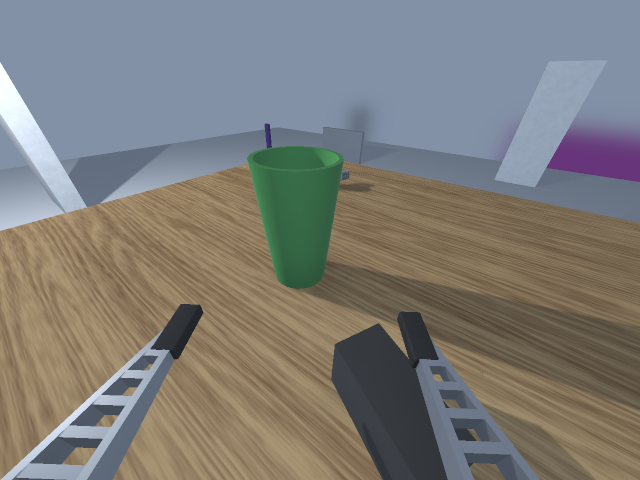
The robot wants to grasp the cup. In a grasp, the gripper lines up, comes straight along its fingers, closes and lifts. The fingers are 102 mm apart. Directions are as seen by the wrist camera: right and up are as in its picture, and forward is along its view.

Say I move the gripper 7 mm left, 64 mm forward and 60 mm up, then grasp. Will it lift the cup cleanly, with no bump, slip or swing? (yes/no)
yes

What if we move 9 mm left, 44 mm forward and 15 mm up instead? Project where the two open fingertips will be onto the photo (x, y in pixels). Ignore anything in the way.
(221, 269) and (364, 274)

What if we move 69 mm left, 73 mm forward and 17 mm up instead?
(165, 262) and (286, 266)
